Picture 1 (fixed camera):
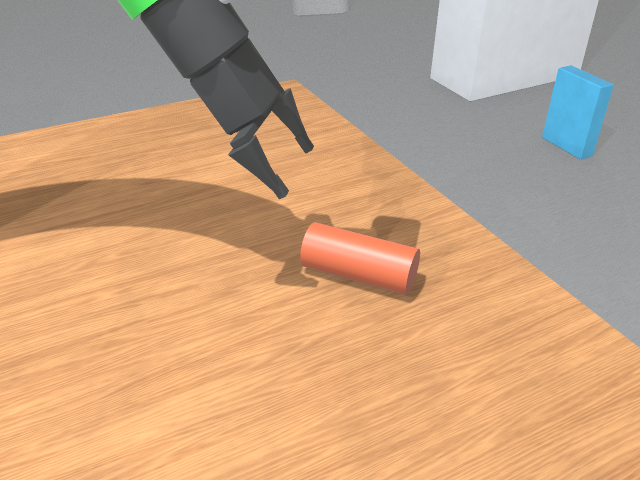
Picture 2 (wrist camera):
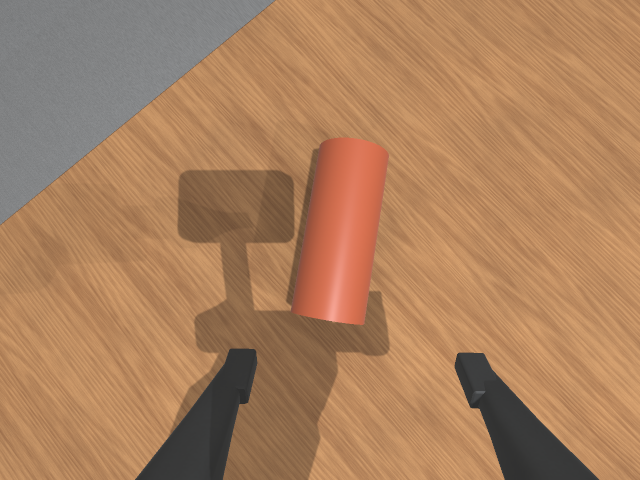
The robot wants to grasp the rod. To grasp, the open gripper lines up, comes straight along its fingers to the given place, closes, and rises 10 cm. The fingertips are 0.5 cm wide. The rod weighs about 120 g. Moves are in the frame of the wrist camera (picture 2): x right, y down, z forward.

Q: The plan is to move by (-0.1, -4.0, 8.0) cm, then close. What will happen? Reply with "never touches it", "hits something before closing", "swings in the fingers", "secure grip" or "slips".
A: secure grip

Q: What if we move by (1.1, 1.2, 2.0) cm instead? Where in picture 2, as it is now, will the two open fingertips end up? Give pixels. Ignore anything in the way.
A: (292, 369) and (464, 373)

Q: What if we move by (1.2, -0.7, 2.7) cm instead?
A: (296, 318) and (460, 320)
